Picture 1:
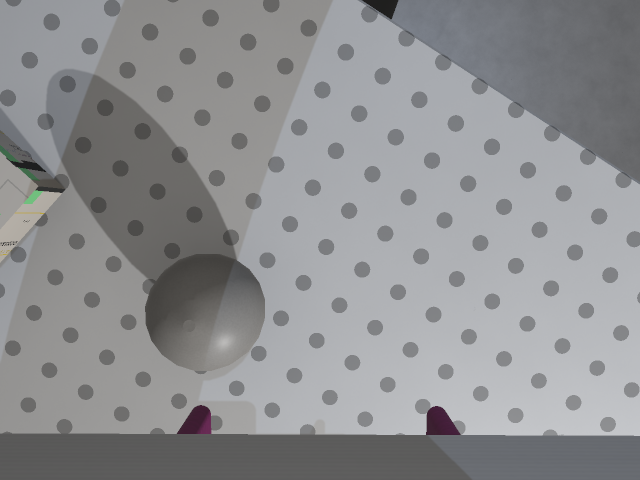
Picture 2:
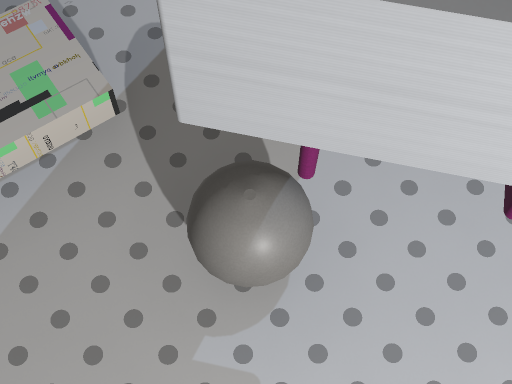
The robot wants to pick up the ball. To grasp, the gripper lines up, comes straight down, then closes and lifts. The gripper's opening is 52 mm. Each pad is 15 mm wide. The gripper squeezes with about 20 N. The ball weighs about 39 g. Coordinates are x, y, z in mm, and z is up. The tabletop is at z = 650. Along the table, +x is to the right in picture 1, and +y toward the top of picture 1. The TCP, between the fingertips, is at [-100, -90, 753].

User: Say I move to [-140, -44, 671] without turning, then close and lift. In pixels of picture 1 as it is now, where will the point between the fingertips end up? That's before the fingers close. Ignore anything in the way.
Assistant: [226, 231]

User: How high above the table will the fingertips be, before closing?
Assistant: 21 mm

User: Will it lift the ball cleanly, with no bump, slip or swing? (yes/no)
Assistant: no
